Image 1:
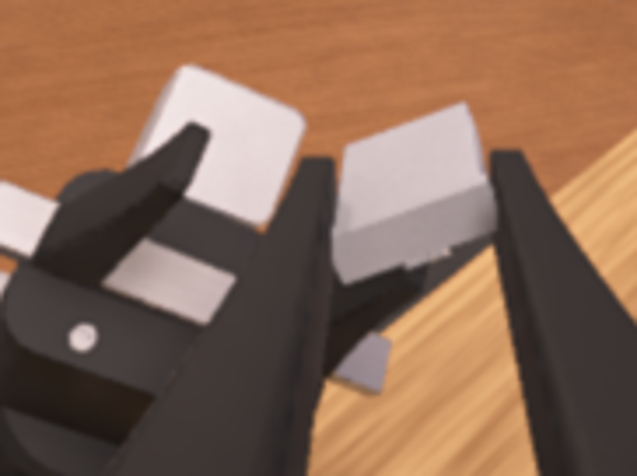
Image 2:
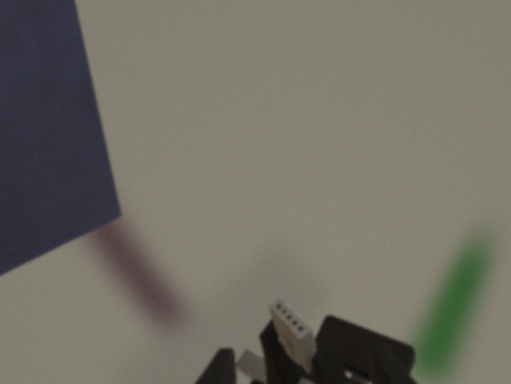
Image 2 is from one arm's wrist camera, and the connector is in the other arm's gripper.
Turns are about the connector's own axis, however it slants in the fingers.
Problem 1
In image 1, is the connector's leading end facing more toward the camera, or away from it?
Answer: Away
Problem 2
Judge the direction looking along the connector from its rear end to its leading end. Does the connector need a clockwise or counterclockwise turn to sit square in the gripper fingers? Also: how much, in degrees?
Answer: 20° clockwise
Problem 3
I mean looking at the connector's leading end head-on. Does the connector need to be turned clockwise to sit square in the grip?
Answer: No
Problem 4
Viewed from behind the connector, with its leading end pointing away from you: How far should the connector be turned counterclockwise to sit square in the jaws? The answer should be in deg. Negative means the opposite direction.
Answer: -20
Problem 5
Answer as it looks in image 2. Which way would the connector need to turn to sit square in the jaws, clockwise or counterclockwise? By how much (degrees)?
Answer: 20° counterclockwise
